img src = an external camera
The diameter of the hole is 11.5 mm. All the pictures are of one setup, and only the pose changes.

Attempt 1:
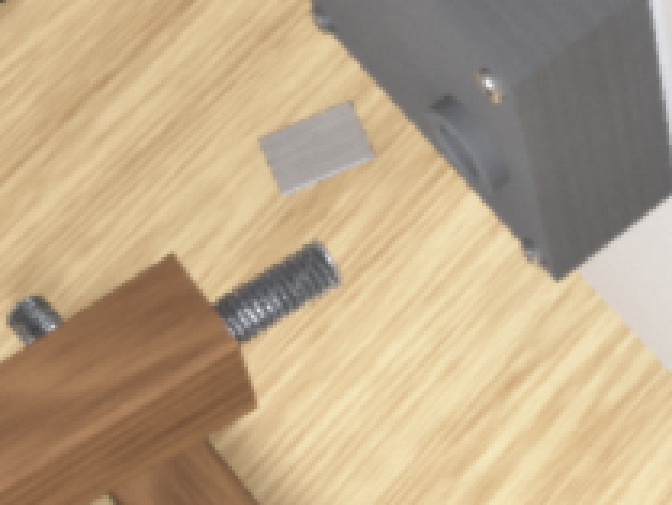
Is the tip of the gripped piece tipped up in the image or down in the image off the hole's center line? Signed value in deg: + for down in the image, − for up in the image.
5

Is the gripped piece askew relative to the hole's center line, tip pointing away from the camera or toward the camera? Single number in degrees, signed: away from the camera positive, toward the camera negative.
2

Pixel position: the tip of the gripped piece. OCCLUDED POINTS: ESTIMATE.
(329, 261)

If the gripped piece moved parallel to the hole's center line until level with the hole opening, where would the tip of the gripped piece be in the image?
(456, 168)

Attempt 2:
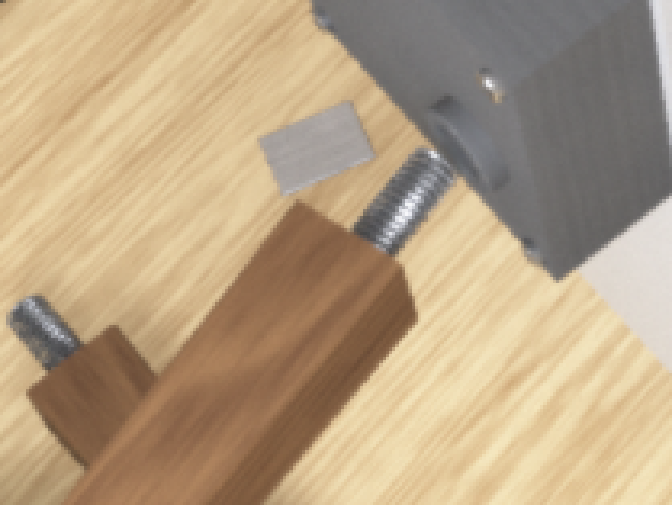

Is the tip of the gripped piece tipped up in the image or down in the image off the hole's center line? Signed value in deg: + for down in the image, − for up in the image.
-14

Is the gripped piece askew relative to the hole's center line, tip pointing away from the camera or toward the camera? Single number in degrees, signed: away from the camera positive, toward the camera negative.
9

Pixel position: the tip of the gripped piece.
(437, 163)

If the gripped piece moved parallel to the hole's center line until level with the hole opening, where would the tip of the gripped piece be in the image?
(452, 152)

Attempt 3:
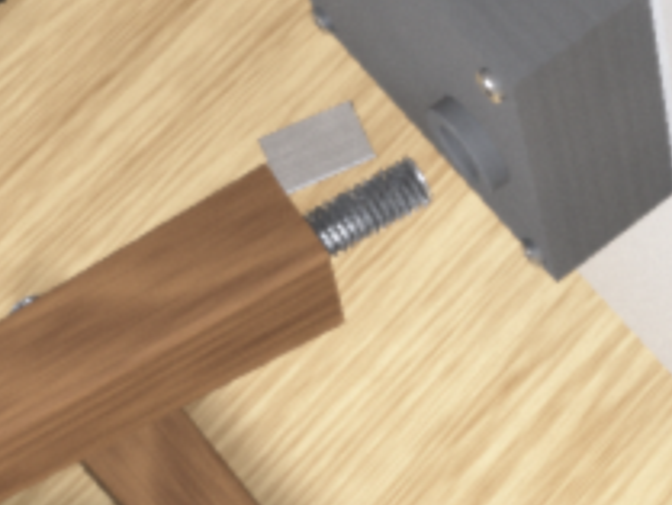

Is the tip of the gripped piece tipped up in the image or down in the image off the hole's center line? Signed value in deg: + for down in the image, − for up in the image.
7

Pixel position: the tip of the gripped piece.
(419, 179)

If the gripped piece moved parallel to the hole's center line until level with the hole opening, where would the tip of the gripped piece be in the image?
(458, 151)

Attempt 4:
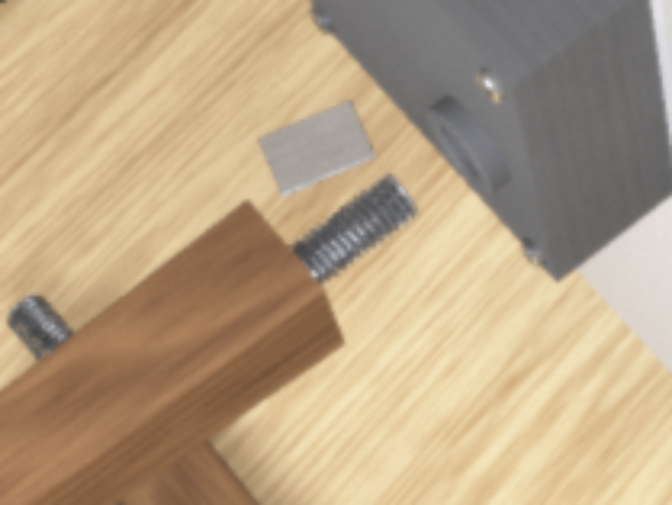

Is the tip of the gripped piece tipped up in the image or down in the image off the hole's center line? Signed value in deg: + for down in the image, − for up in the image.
0

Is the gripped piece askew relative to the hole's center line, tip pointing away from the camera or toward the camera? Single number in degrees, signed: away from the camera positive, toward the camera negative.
0

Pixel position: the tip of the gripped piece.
(403, 194)

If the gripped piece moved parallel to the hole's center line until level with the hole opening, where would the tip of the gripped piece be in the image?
(457, 154)

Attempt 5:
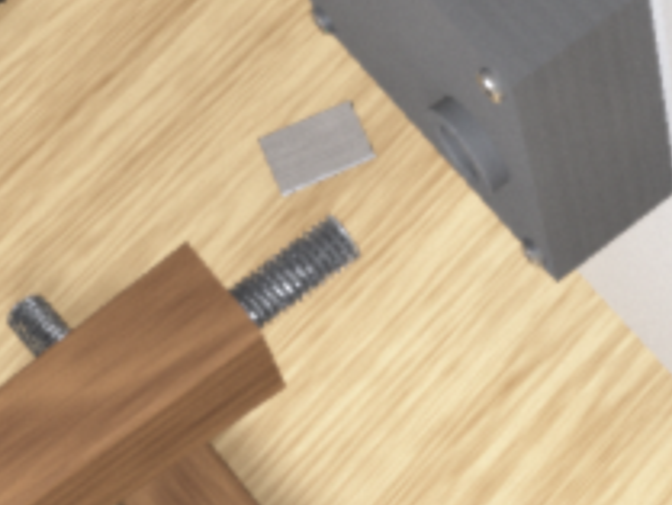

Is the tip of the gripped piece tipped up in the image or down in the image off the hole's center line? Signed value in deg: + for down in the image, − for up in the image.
0

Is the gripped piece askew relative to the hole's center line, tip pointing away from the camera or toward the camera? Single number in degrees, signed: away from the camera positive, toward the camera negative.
0

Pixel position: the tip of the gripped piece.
(345, 235)

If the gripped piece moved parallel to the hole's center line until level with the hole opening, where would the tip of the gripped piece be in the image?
(456, 153)

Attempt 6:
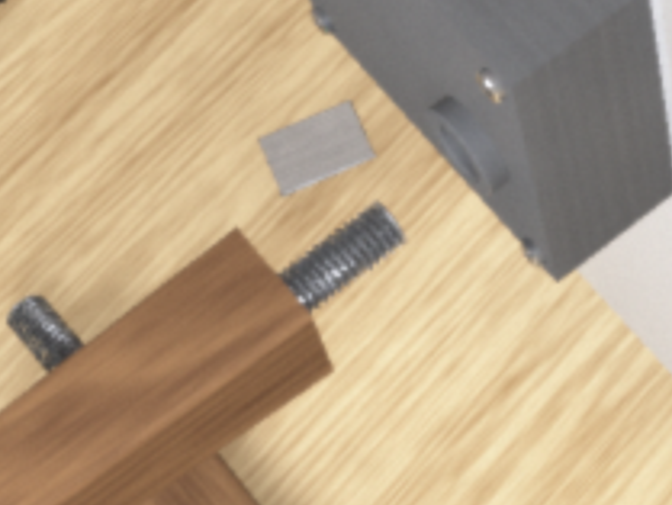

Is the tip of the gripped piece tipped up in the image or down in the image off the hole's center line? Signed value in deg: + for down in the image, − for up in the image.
0

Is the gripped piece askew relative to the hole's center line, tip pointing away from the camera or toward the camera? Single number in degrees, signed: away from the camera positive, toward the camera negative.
0

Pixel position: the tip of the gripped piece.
(391, 221)

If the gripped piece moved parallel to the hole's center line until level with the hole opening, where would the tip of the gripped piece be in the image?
(462, 169)

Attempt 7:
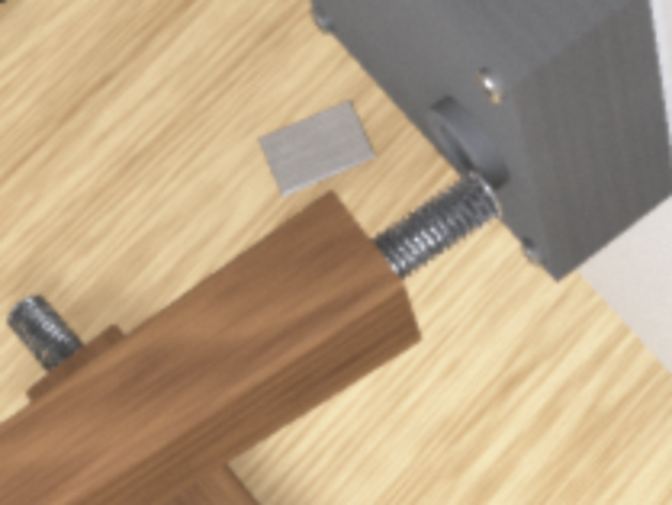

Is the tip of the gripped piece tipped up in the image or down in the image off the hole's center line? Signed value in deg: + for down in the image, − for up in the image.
3

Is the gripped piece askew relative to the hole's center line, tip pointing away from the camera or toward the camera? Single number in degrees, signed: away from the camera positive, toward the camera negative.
-1

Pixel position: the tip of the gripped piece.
(487, 191)

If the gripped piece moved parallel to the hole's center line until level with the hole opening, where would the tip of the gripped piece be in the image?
(494, 187)

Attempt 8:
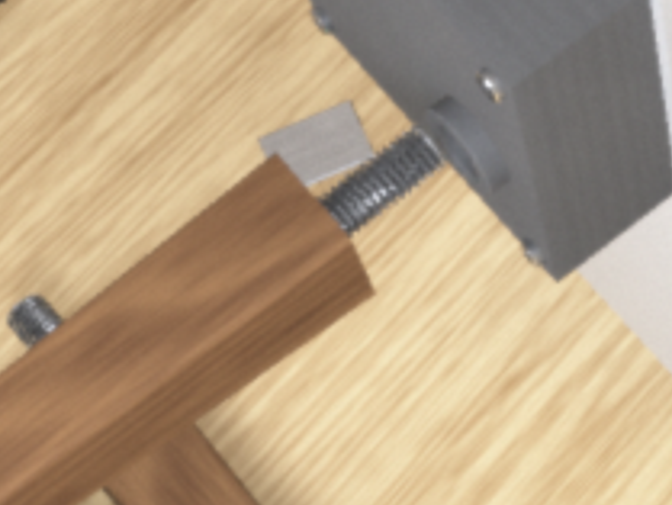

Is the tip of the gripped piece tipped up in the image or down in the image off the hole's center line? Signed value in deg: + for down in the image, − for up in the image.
-1

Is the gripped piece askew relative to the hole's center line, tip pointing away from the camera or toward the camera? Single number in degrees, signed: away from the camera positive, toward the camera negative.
-2

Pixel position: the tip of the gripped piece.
(430, 145)

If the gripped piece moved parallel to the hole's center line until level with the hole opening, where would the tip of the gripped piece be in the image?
(442, 136)
